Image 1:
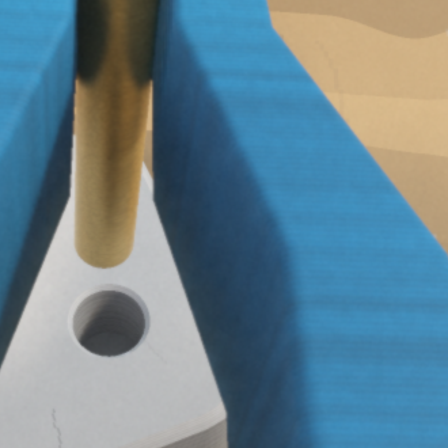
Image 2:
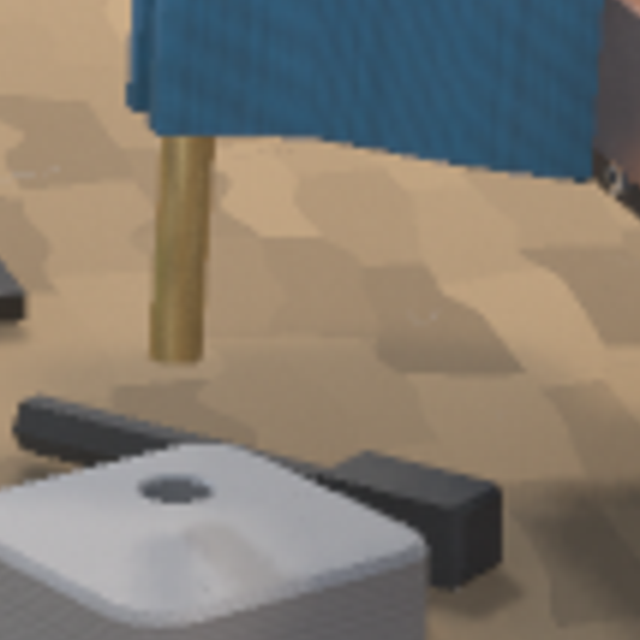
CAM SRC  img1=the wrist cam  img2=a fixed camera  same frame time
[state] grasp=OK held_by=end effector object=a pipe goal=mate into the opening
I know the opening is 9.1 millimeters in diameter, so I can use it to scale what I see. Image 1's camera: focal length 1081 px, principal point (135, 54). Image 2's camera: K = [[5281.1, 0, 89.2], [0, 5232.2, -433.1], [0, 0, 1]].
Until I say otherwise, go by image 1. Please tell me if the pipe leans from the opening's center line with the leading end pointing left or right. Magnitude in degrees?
2 degrees left

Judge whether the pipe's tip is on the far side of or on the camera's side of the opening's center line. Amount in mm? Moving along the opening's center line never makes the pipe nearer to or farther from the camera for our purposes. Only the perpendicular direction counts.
0 mm

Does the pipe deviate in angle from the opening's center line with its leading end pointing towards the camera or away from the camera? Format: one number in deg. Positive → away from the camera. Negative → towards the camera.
4

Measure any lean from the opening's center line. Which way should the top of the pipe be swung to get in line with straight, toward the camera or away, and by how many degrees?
Away from the camera, 4°
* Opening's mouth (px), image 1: (108, 320)
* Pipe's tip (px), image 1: (103, 241)
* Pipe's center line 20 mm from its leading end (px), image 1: (110, 143)
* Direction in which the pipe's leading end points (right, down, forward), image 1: [-0.05, 0.61, 0.79]
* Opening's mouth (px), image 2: (176, 488)
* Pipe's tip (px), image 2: (174, 357)
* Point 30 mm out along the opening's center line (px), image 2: (177, 261)
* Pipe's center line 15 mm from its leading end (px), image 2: (181, 241)
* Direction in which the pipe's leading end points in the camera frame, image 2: [-0.06, 0.99, 0.14]
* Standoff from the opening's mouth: 18 mm
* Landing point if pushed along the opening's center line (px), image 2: (174, 490)
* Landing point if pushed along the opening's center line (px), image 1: (104, 317)

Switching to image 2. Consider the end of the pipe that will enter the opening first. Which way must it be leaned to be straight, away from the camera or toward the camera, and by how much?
Away from the camera, 3°

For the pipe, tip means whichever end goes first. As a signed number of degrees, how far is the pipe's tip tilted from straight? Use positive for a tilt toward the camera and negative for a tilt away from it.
+3°
